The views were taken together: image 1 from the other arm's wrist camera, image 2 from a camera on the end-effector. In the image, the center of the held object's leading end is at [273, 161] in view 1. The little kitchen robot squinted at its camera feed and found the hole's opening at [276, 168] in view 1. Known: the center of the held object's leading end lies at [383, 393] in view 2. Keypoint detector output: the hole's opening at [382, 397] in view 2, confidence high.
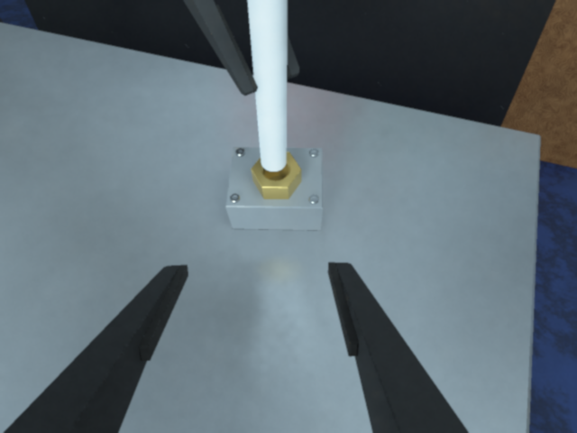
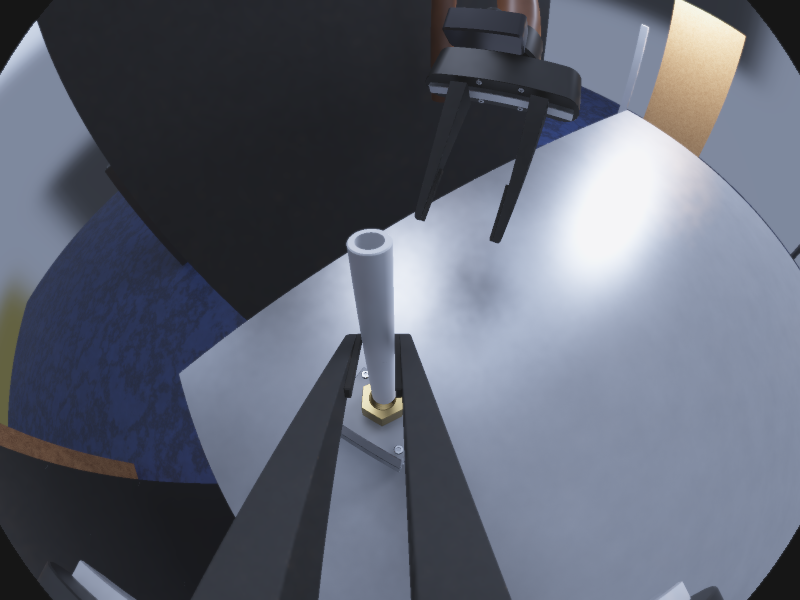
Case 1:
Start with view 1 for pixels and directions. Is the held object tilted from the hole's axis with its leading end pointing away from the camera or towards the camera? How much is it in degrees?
Towards, 1°

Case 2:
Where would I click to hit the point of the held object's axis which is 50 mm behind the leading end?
[271, 96]

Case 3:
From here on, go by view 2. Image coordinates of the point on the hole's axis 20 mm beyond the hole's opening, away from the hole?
[382, 384]

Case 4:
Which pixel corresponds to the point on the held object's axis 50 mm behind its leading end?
[379, 350]

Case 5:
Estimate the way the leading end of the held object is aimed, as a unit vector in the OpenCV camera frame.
[0.00, 0.68, 0.73]

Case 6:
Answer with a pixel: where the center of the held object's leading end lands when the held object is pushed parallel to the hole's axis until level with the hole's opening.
[383, 398]

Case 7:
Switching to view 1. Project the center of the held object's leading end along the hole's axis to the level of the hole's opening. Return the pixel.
[274, 168]
